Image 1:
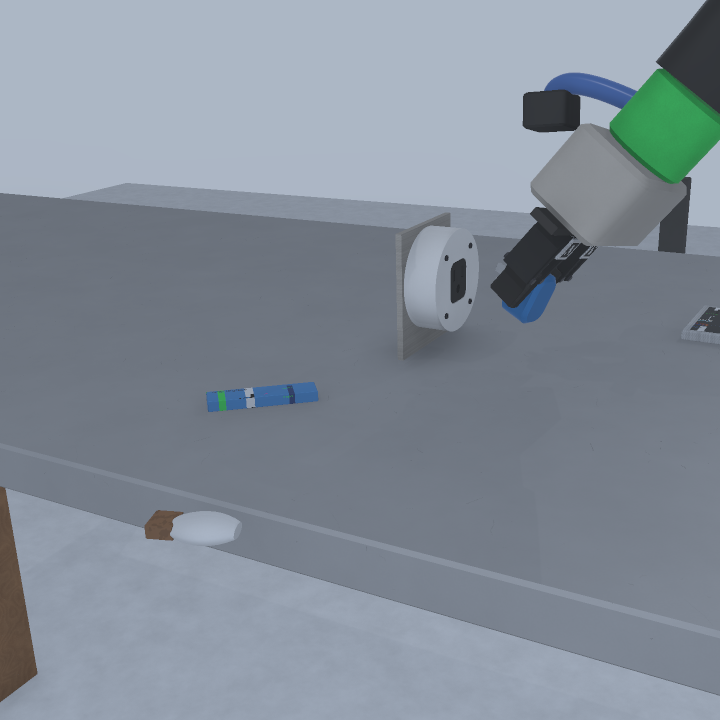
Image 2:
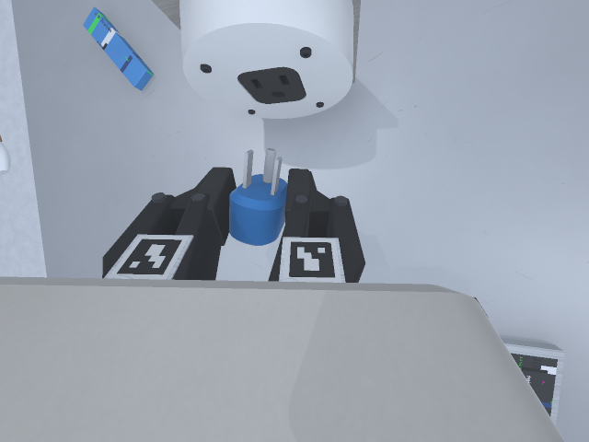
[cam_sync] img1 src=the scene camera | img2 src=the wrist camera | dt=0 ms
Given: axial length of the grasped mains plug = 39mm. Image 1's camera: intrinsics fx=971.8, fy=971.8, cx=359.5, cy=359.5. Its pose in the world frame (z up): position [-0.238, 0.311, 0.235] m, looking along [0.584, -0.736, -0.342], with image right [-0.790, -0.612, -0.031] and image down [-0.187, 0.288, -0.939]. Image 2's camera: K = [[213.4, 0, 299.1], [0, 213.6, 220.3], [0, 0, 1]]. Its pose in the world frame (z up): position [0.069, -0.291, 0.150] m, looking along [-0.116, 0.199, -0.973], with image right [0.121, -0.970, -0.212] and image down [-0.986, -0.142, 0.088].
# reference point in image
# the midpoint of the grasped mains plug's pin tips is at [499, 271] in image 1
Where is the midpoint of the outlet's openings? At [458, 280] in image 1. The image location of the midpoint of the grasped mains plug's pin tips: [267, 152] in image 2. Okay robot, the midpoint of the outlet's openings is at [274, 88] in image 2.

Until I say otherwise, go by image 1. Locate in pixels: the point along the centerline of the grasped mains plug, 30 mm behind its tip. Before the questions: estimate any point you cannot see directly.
[531, 294]
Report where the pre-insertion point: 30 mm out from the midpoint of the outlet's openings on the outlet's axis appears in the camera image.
[498, 285]
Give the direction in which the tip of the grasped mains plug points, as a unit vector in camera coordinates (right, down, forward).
[-0.64, -0.57, 0.52]
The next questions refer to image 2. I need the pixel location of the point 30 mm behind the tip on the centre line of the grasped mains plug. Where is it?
[261, 212]
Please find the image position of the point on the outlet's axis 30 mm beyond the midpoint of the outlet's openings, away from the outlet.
[275, 154]
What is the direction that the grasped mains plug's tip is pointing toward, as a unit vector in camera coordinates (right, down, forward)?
[0.19, -0.85, -0.50]
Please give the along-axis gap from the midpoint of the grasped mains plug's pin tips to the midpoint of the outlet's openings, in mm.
30.9 mm
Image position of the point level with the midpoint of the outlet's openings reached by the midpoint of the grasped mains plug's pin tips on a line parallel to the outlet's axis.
[265, 76]
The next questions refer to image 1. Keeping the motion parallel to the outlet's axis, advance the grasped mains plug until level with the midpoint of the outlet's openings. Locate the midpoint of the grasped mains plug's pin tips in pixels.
[458, 267]
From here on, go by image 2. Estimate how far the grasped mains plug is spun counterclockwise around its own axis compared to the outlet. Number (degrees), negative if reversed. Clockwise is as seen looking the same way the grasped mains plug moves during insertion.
-5
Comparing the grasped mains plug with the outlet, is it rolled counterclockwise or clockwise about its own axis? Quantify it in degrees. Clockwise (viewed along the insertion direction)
clockwise, 5°
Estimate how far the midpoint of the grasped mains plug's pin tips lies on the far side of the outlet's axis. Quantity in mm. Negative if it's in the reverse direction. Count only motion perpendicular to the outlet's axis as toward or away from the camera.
-9.3
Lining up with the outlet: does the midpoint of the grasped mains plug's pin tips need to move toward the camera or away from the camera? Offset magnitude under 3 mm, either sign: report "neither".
away
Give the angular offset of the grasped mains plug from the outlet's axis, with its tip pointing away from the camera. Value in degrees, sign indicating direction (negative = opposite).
-27
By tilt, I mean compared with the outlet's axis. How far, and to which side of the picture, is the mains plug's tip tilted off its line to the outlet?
8° to the right
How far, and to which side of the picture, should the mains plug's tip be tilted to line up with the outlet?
8° to the left
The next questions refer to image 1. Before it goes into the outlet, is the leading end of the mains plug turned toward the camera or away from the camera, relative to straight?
away
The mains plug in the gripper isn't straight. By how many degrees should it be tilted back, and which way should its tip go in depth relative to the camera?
10°, tip toward the camera
